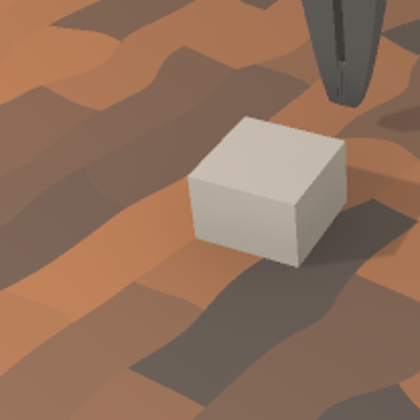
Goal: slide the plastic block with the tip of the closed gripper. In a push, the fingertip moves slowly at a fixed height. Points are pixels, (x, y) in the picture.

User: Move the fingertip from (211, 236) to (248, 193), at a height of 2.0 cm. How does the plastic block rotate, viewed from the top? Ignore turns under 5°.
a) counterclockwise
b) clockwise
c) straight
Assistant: c
